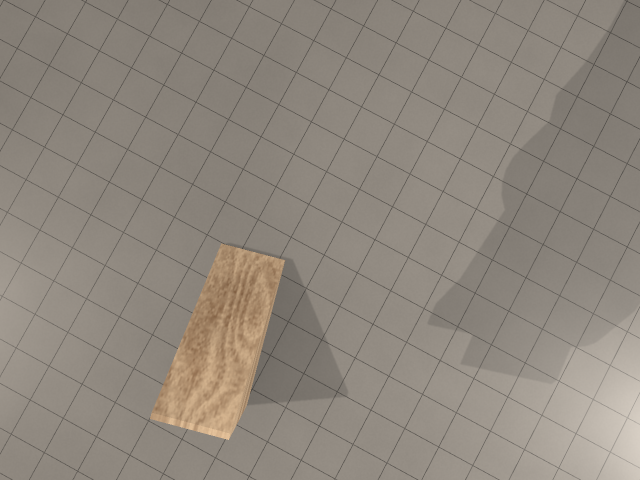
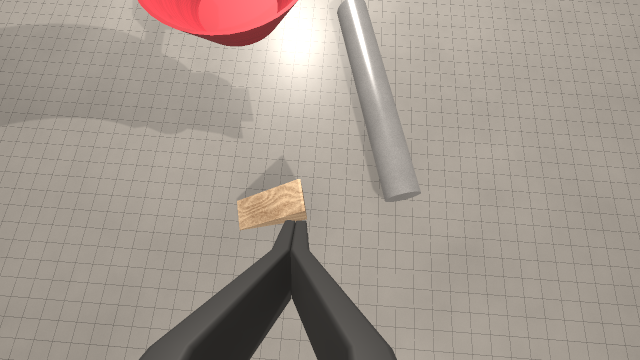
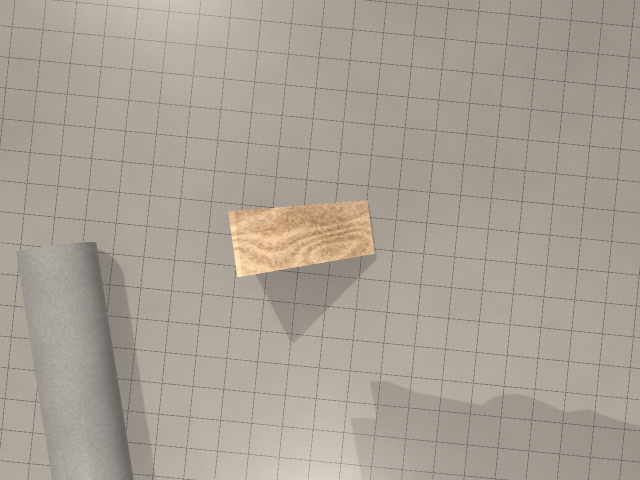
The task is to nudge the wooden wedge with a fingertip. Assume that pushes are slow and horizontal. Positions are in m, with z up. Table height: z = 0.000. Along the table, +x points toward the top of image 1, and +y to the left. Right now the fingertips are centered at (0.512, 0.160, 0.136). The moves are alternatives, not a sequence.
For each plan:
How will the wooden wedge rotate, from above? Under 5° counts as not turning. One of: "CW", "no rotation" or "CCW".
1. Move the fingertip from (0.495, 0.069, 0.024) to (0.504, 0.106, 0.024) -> CW
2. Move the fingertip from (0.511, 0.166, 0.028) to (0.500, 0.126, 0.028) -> CCW
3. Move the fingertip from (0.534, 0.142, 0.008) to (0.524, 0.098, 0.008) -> CW
